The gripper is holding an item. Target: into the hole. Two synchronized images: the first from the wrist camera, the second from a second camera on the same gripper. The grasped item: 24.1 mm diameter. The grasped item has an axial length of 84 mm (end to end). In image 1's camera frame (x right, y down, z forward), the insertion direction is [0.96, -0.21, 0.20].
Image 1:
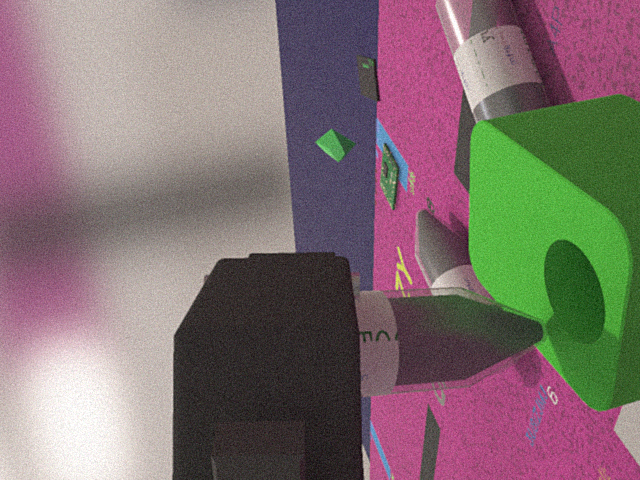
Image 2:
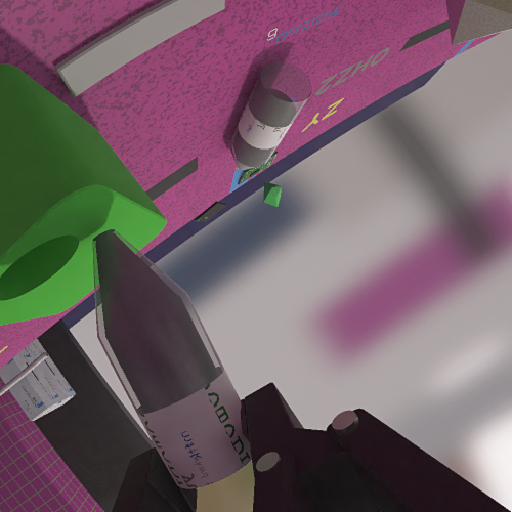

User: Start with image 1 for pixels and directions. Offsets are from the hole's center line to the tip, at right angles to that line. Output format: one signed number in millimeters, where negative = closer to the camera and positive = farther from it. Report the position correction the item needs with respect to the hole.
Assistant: -17
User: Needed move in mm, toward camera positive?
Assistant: 17 mm
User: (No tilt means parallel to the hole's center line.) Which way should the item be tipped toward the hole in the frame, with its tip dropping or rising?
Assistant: rising
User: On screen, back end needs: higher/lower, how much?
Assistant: Lower, 10°
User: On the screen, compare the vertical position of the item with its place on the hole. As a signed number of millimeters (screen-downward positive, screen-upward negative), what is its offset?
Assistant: +7 mm
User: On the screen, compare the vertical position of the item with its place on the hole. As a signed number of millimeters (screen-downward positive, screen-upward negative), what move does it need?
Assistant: -7 mm
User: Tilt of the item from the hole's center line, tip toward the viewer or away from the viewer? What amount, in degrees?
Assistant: 6° away
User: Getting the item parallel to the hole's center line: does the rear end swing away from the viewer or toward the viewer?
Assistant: away
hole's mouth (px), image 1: (572,291)
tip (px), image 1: (540,331)
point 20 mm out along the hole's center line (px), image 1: (492,312)
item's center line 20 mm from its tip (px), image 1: (467,336)
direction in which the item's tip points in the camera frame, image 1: [0.96, -0.03, 0.26]
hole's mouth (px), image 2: (36,268)
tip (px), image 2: (103,235)
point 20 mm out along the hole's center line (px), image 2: (82,336)
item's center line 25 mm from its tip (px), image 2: (148,327)
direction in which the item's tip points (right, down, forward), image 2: [-0.44, -0.89, -0.08]
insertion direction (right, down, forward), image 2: [-0.60, -0.80, -0.02]
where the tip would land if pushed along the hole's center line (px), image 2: (98,227)
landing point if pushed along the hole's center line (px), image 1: (549,328)
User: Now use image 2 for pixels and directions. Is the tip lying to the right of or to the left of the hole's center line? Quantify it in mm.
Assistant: 18 mm right
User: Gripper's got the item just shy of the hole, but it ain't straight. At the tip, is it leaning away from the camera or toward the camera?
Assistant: Toward
